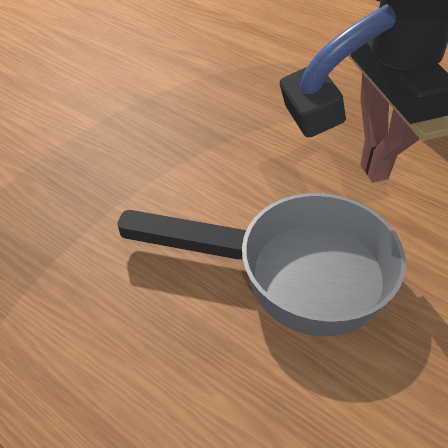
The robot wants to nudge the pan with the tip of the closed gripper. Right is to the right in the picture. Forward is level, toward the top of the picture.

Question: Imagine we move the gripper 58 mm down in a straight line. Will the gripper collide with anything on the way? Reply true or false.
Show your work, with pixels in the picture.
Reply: Path of the gripper's tip: (374, 171) to (361, 218)
Height above the table: 73 mm to 15 mm
After 37 mm, a finger hits the pan at (361, 204).
Answer: true
